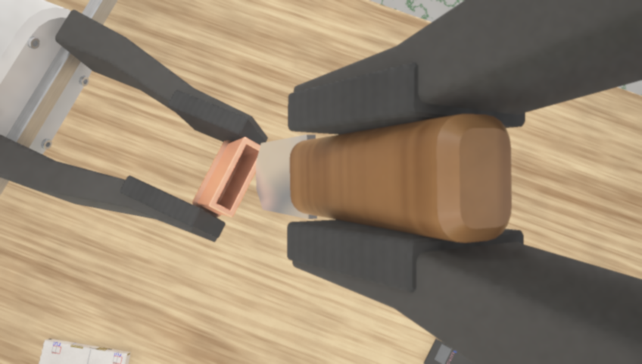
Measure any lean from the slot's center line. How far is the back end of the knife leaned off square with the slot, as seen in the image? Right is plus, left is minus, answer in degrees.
2°

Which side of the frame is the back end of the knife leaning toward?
Right

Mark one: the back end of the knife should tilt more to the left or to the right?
left

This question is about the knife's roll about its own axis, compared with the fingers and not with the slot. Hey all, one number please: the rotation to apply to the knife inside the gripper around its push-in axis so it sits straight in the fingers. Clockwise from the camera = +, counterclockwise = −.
2°

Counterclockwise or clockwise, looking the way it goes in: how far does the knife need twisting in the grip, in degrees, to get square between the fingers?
clockwise, 2 degrees

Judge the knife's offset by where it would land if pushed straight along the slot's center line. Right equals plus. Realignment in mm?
-1.9 mm

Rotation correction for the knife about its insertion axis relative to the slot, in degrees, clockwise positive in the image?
+29

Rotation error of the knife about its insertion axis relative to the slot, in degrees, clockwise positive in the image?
-29
